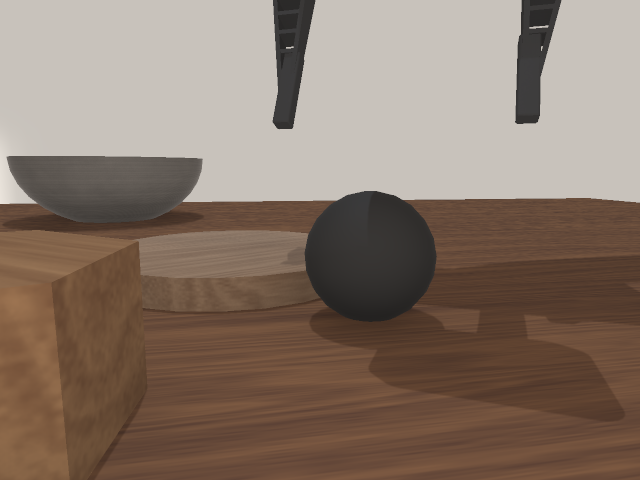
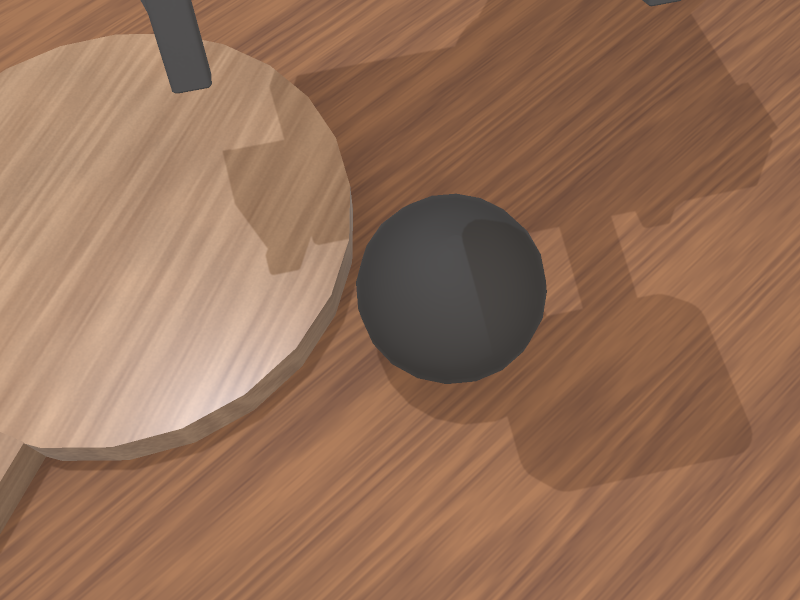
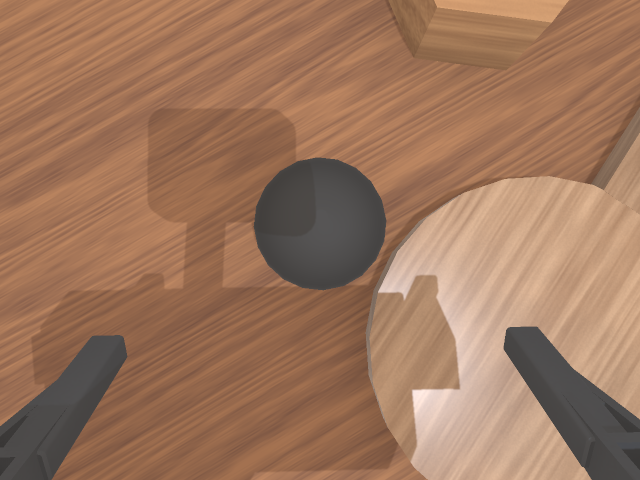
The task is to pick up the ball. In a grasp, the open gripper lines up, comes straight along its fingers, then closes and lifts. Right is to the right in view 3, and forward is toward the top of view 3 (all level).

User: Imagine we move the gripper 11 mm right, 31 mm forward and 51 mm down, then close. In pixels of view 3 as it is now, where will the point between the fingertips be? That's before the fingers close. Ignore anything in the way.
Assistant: [345, 235]

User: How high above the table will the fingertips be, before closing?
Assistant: 26 mm

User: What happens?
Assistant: It's held firmly, and lifts cleanly.
